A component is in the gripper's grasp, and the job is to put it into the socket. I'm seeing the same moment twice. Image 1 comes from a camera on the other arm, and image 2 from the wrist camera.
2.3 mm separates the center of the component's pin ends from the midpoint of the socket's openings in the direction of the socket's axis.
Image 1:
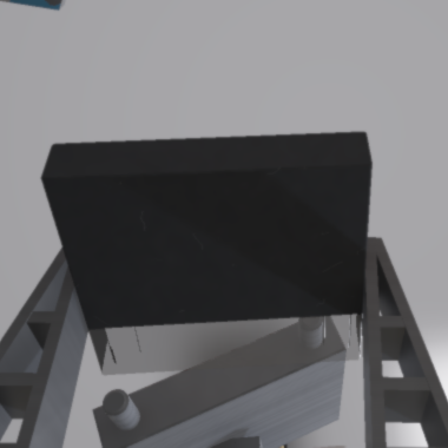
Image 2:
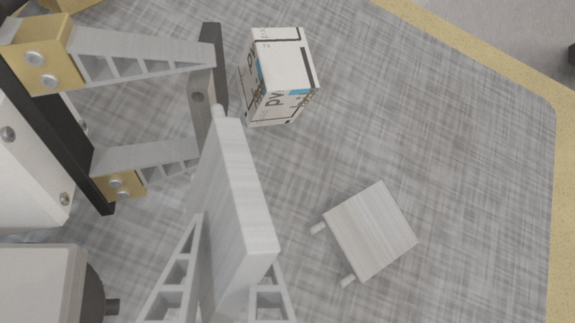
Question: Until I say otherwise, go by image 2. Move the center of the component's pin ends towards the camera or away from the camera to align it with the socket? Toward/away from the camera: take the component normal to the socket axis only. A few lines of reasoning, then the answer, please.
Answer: Image 2: tip at (205, 143), socket at (204, 133)
Image 1: tip at (216, 357), socket at (232, 348)
Let g be the gap along the axis, d the offset away from image 2's camera, and s the offset to the right in image 2
s ≈ 0.8 mm
In image 2 it looks 3.5 mm out along the axis: 0.72 g + 0.69 d = 3.5
In image 1 it looks -2.8 mm across the axis (right is positive): -0.99 d - 0.13 s = -2.8
Solving: g = 2.3 mm, d = 2.7 mm
Answer: towards
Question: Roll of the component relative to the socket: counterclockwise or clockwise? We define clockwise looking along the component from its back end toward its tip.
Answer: clockwise
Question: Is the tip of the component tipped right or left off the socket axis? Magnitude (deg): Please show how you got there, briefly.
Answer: Tip at (205, 143)
50 mm back along its center line: (232, 271)
If it were straight, that would be at (181, 279)
The difference has a component of 48.5 px right
At about 3.76 px/mm, that's 48.5 / 3.76 = 12.9 mm
Its back end leans asin(12.9 / 50) = 15° that way, so its tip points left
Answer: left, 15°
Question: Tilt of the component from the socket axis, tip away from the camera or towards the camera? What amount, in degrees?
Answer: away, 5°
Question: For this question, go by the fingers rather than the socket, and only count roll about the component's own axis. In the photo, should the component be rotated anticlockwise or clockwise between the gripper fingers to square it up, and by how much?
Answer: It should be rotated 20° anticlockwise between the fingers.
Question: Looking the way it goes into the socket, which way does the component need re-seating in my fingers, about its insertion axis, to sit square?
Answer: Counterclockwise
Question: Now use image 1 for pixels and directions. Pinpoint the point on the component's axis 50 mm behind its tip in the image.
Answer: (240, 435)
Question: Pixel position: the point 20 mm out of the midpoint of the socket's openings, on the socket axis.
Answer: (240, 416)
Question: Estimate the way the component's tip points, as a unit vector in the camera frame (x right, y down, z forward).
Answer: [0.02, -0.58, -0.81]
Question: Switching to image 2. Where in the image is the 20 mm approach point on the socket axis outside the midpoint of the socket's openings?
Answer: (196, 178)
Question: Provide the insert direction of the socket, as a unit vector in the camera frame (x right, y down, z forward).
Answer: [-0.01, -0.76, 0.65]
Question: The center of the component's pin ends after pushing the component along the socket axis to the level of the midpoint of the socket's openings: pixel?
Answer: (206, 139)
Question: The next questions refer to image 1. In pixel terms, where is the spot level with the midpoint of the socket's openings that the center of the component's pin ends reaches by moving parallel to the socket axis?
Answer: (215, 349)
